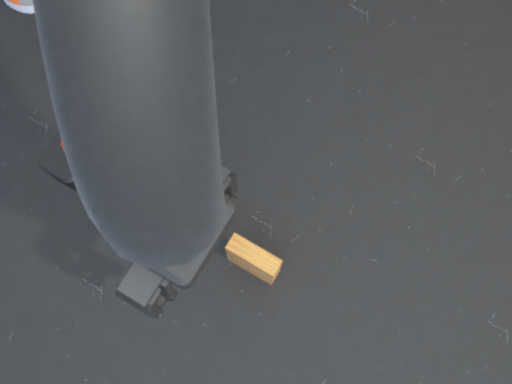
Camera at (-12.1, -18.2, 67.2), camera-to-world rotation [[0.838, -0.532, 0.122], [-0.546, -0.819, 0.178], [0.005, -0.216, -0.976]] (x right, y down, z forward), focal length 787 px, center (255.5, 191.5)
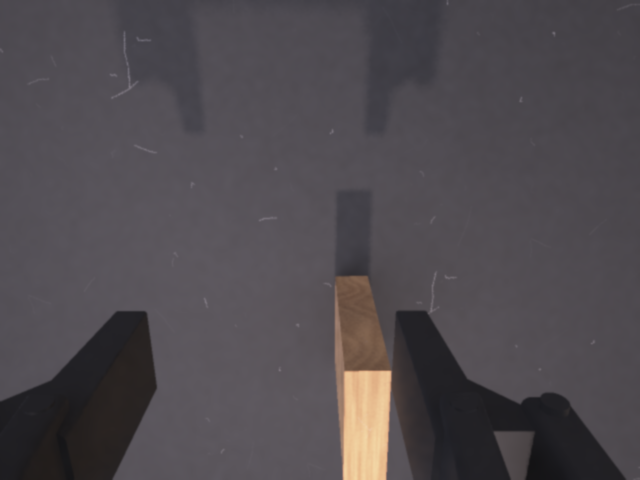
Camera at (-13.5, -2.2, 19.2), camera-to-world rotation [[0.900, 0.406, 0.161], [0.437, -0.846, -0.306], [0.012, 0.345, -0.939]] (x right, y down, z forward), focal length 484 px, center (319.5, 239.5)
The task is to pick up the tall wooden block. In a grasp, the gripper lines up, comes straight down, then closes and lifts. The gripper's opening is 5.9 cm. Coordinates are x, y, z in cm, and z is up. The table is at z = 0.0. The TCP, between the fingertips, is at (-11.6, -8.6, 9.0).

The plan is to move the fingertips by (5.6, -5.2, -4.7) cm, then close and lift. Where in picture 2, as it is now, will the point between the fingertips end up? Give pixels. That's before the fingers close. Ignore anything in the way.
(359, 442)

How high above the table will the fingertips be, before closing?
4.3 cm

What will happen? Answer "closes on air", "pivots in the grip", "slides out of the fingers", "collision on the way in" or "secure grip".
secure grip
